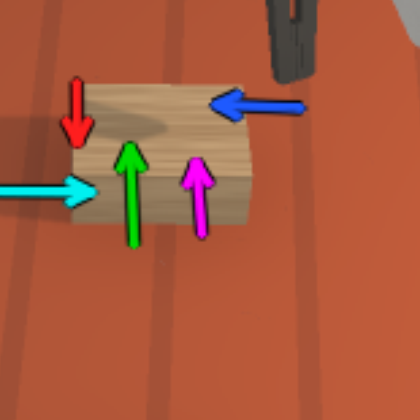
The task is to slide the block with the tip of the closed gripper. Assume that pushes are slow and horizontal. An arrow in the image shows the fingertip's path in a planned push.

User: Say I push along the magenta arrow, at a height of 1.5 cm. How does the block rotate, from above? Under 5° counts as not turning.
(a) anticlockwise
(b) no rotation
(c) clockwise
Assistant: a
